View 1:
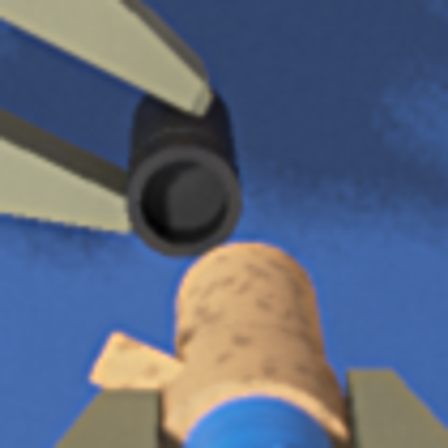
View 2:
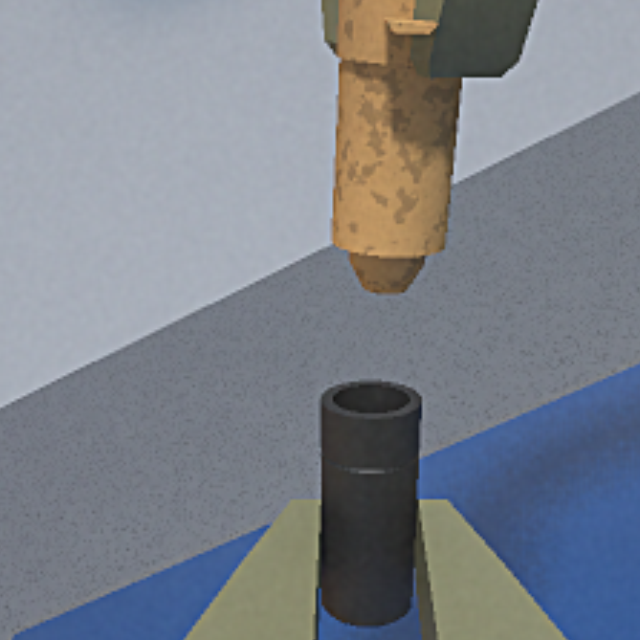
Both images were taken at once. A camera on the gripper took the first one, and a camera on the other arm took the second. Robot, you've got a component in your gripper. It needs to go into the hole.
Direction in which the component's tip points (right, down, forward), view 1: [0.01, -0.50, 0.86]
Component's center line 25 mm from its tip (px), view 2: (402, 56)
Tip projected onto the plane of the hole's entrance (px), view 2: (382, 376)
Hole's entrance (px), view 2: (371, 398)
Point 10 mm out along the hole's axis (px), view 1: (185, 235)
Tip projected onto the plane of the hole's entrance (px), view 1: (240, 247)
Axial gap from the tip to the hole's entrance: 11.1 mm
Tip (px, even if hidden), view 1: (245, 285)
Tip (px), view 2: (384, 288)
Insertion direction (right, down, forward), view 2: [0.01, 0.86, 0.50]
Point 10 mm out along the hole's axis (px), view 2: (373, 316)
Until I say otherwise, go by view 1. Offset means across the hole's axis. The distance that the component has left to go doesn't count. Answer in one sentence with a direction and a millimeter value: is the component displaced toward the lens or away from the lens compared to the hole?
It is displaced 5.3 mm away from the lens.
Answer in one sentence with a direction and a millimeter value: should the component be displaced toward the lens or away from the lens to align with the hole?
It should be displaced 5.3 mm toward the lens.
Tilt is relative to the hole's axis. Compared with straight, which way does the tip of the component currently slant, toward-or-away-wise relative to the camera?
Toward the camera
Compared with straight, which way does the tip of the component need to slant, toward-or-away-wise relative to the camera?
Away from the camera
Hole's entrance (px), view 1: (184, 203)
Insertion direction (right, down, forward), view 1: [-0.01, -0.47, 0.89]
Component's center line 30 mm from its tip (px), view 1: (255, 433)
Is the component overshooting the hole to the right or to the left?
right
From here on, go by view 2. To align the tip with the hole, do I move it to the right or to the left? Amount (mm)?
Left, 1.3 mm
